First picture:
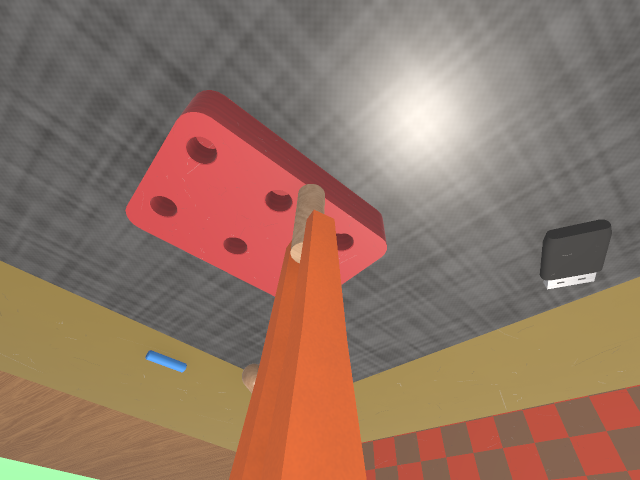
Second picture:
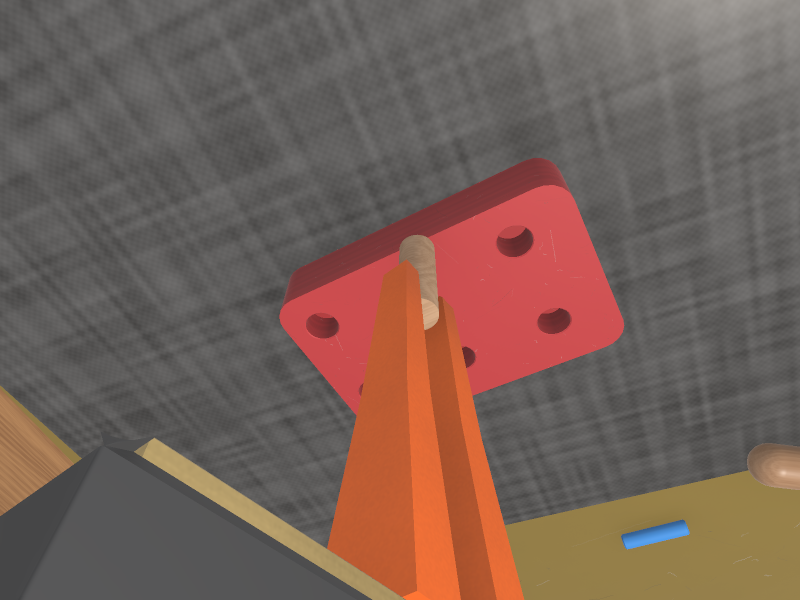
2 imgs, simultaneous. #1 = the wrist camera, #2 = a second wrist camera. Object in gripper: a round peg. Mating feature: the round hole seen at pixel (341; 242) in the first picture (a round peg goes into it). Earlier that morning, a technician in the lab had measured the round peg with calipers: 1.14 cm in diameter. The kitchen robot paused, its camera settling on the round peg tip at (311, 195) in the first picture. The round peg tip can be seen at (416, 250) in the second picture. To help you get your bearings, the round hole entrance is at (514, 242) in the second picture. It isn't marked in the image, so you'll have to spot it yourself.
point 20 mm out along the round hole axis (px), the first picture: (341, 273)
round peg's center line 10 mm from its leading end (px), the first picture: (310, 209)
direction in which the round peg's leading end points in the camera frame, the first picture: [0.03, -0.69, 0.72]
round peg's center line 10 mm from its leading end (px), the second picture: (417, 266)
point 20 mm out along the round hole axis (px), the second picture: (524, 276)
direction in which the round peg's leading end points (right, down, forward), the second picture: [0.01, -0.59, 0.81]
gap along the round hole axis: 1.3 mm
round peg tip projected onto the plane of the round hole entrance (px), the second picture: (416, 248)
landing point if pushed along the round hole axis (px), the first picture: (311, 193)
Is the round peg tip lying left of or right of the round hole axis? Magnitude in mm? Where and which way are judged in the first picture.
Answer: left, 13.9 mm
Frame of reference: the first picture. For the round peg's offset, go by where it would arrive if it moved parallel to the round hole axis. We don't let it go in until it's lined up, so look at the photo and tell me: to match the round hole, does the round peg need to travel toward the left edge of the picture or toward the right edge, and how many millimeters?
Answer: Toward the right edge, 13.9 mm
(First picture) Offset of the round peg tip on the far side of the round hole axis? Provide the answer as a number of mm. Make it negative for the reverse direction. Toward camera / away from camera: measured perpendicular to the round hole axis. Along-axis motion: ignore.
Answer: -28.5
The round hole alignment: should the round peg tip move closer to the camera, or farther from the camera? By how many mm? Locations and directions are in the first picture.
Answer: farther, 28.5 mm
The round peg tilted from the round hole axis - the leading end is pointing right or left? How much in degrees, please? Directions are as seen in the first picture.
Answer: 0°
